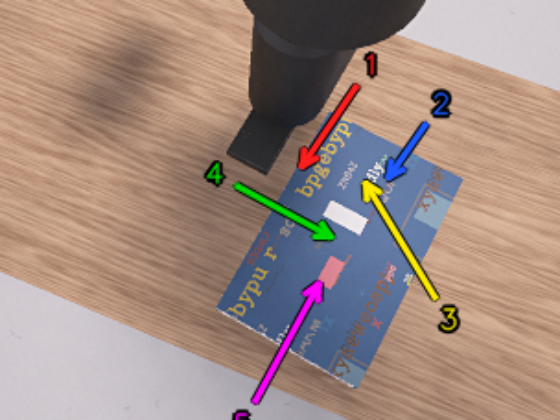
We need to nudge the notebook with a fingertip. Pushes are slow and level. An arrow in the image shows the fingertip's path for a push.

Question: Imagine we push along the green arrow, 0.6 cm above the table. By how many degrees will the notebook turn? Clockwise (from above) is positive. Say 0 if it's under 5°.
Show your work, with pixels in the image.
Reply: The push goes from [237, 186] to [331, 236].
In the image, it goes mostly right.
The center of mass is at [340, 243].
The push's line passes through the center of mass.
Pushing right, through the center of mass, slides it with almost no turn.
Answer: 0
